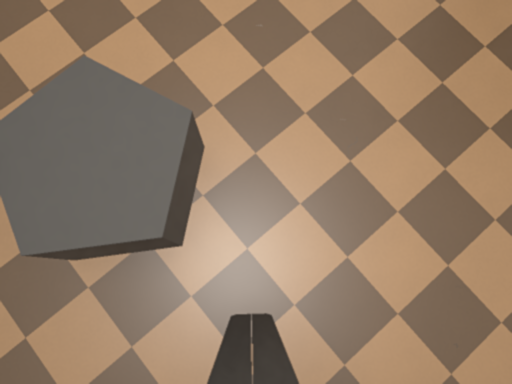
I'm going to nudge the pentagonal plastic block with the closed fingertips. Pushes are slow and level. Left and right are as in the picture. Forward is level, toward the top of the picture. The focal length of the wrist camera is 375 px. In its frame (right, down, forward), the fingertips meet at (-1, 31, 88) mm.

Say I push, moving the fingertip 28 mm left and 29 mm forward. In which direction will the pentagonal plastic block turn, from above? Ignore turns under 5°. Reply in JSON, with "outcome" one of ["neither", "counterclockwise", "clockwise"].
{"outcome": "neither"}
